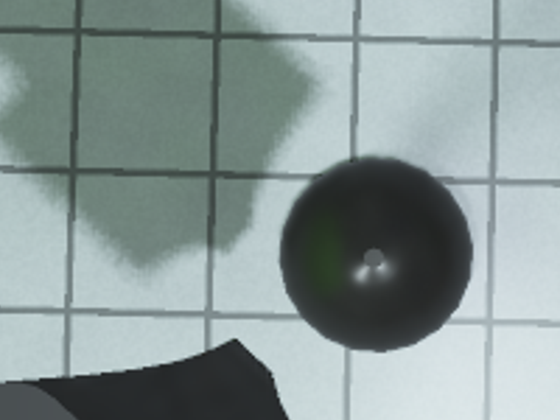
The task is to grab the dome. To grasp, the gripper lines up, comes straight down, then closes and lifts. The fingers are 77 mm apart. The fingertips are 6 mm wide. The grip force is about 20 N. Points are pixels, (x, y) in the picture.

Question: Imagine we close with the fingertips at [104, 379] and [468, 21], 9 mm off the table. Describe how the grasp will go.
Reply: The fingers miss it, and close on air.
